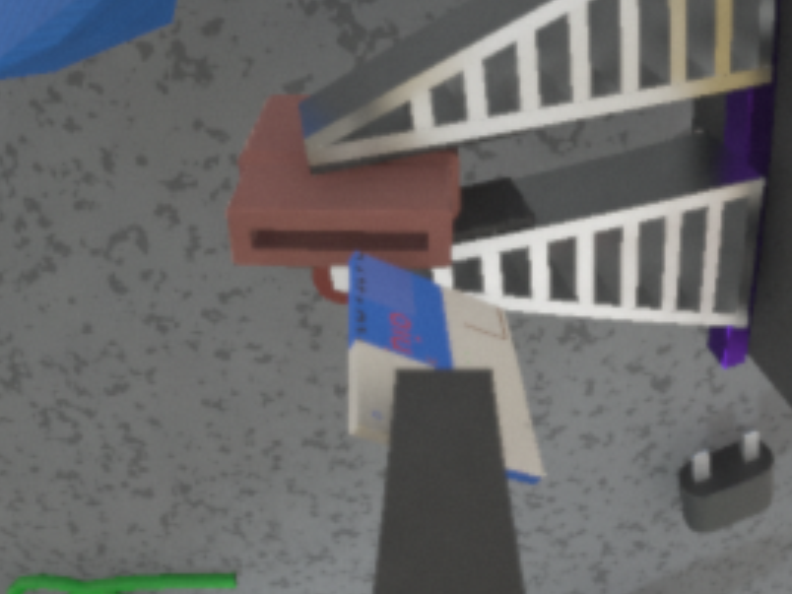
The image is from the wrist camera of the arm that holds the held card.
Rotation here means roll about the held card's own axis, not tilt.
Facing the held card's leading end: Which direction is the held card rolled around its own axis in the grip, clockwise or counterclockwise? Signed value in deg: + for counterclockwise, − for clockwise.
+29
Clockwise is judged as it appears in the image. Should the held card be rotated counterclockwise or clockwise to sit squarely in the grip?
counterclockwise
